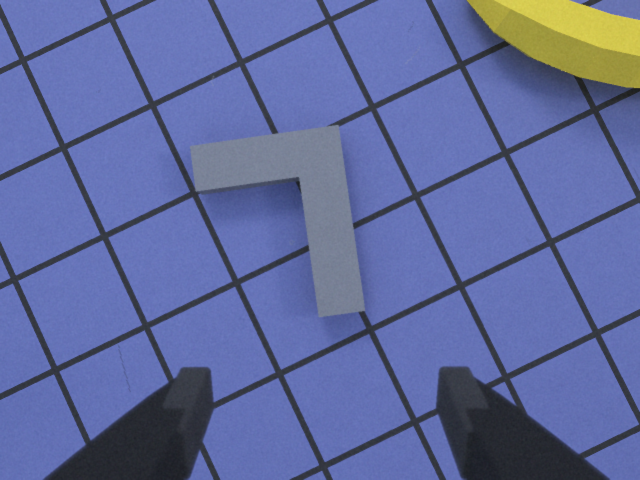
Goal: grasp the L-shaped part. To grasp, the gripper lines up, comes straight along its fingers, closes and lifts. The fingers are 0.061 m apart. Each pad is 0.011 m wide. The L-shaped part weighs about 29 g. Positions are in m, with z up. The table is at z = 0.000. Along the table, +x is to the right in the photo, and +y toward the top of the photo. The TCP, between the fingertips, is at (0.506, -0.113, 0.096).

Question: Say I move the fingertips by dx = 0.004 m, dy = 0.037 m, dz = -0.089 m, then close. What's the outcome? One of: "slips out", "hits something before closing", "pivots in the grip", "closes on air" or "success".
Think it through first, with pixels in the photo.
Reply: Open fingertips: (267, 254) and (397, 254)
Their height above the table: 0.007 m
Way in: clear.
The fingers overlap it by 0.006 m from their tips.
Width at the pads: 0.022 m
Once gripped, the pads press on it about 5° from head-on.
Weight: about 29 g
Center of mass: (299, 200)
The pads can hold that.
Answer: success
